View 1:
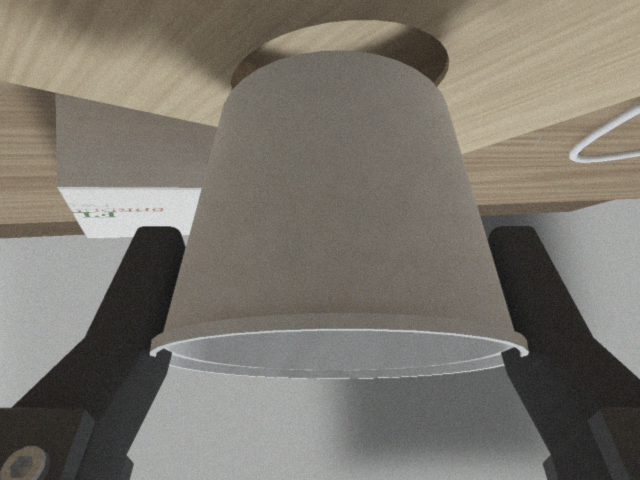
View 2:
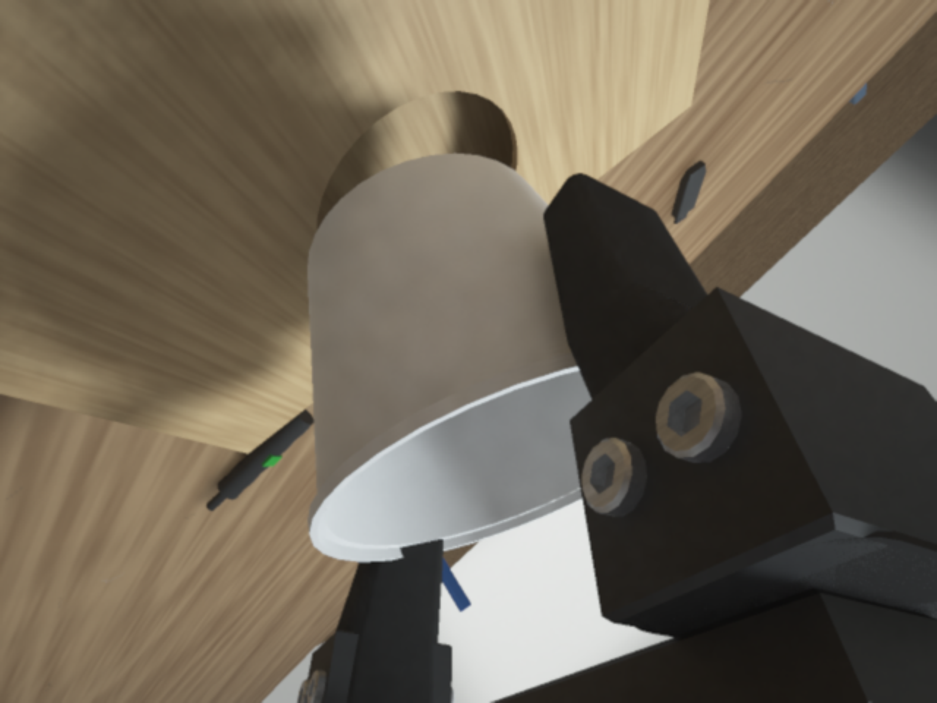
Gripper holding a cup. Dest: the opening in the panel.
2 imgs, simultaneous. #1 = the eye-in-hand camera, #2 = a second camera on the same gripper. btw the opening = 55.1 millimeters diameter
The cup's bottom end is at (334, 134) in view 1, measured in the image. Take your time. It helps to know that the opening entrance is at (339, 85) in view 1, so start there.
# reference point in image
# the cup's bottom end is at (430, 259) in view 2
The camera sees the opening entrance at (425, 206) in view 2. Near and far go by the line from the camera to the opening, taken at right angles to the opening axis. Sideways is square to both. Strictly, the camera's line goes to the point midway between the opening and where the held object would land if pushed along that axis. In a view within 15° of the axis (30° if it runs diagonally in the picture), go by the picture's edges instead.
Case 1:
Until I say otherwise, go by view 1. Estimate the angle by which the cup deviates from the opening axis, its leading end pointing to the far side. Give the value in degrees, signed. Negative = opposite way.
+15

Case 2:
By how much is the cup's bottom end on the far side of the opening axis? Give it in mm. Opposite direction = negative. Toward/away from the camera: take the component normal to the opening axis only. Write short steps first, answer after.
View 1: leading end at (334, 134), opening at (339, 85)
View 2: leading end at (430, 259), opening at (425, 206)
Let g be the gap along the axis, d the offset away from view 1's camera, and s the offset to the right in view 1
s ≈ -2.5 mm
In view 1 it looks 10.7 mm out along the axis: 0.9 g + 0.43 d = 10.7
In view 2 it looks -6.9 mm across the axis (right is positive): 0.63 d + 0.78 s = -6.9
Solving: g = 15.6 mm, d = -7.9 mm
So: -7.9

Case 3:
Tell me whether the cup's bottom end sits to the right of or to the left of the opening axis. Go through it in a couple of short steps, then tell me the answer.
Leading end at (334, 134), opening at (339, 85)
Gap along the axis ≈ 15.7 mm
Pushed straight in, it lands at (327, 71)
Its miss has a component of 10.0 px left
Scale that way ≈ 4.03 px/mm
Offset = 10.0 / 4.03 = 2.5 mm
So: left
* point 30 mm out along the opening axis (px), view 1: (351, 199)
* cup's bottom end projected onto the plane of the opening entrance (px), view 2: (395, 217)
